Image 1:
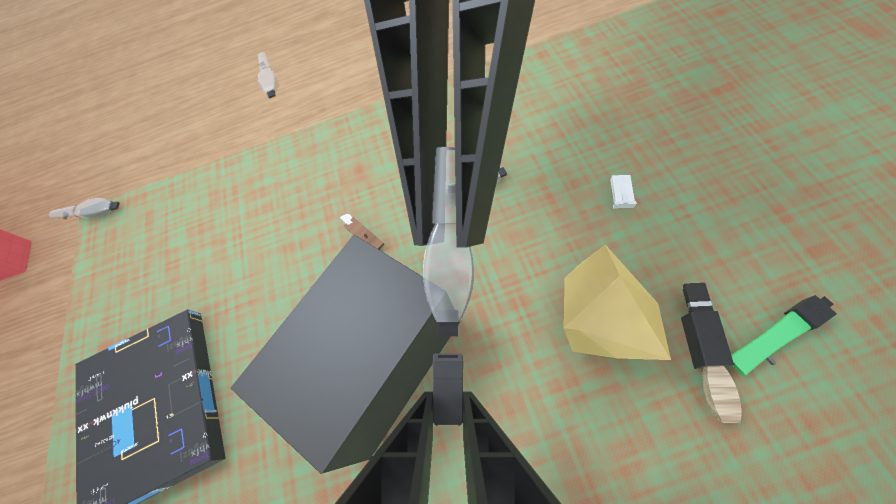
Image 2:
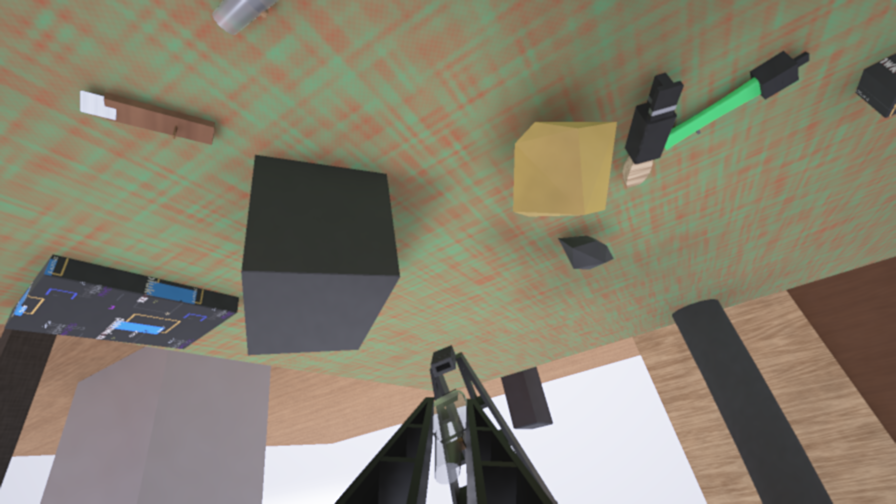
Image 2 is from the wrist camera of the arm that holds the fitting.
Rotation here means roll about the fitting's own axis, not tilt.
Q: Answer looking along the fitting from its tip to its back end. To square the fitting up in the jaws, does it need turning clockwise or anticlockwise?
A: anticlockwise
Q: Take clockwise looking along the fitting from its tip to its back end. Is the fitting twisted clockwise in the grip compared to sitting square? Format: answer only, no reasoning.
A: yes
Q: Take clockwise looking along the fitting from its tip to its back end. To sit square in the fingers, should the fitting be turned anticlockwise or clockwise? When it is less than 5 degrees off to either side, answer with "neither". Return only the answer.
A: anticlockwise
